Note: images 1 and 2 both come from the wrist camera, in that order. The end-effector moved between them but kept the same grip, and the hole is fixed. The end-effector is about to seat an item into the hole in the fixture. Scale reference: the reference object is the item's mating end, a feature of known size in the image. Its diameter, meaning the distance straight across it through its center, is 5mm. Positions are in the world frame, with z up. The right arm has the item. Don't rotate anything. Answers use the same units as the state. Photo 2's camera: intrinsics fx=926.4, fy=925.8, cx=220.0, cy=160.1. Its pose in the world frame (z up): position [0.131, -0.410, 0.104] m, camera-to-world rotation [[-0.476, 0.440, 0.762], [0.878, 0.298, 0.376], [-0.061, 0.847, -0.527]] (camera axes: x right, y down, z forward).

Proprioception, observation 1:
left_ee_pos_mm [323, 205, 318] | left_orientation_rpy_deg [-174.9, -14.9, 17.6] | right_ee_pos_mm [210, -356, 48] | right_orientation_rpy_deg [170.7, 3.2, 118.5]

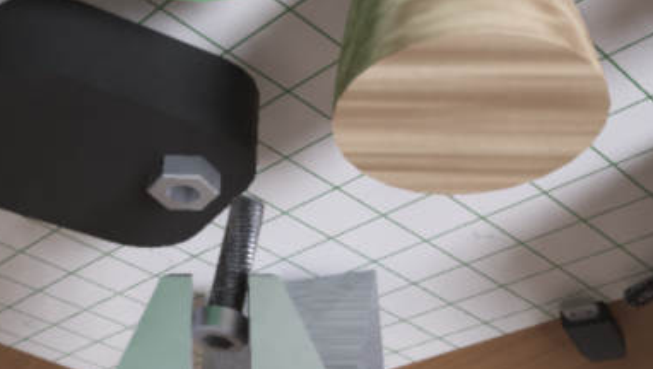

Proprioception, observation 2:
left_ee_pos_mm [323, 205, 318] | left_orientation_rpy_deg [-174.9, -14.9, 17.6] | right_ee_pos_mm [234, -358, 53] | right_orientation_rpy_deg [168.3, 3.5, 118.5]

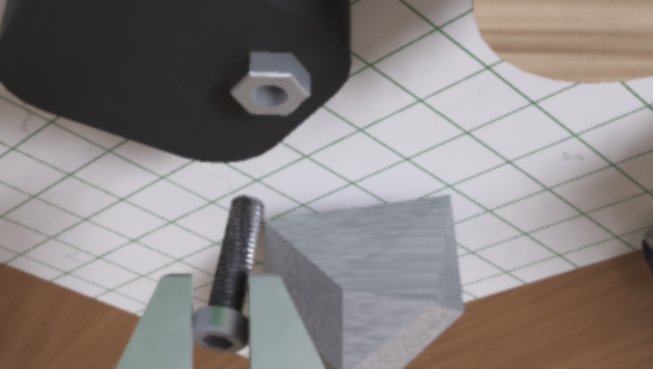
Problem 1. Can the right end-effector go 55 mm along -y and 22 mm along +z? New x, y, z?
[234, -413, 75]
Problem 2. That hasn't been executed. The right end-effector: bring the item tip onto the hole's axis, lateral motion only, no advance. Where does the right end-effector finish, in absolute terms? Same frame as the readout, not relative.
[233, -356, 53]
